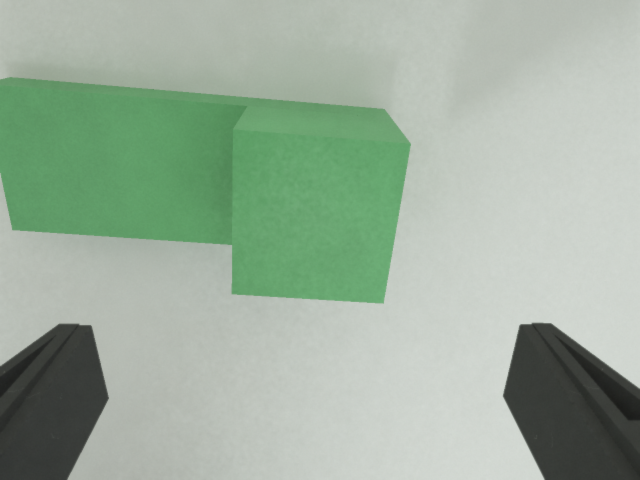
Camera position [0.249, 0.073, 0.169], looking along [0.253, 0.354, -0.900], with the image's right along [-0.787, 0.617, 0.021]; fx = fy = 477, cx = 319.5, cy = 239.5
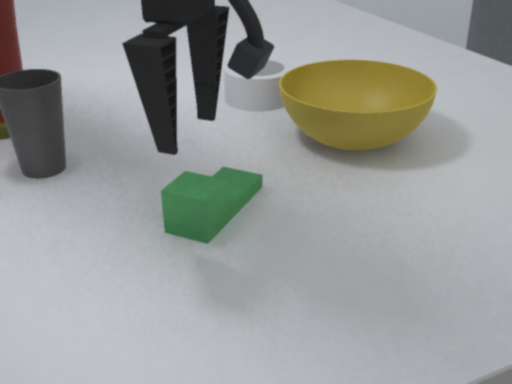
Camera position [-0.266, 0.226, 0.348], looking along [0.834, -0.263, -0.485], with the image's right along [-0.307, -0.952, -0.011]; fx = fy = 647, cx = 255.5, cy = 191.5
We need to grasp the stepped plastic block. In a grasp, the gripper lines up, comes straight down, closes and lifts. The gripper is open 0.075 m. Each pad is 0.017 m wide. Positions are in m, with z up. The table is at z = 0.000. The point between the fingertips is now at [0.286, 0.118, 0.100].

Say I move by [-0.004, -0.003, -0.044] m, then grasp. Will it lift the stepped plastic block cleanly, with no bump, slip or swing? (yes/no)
no
